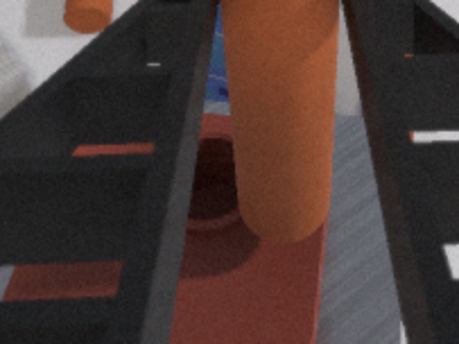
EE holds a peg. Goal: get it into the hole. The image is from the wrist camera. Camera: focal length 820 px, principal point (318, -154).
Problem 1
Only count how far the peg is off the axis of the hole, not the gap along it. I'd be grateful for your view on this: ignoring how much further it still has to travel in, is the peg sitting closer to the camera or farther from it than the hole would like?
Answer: closer
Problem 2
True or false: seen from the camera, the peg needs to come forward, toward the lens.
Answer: False
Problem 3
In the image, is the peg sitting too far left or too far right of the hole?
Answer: Right
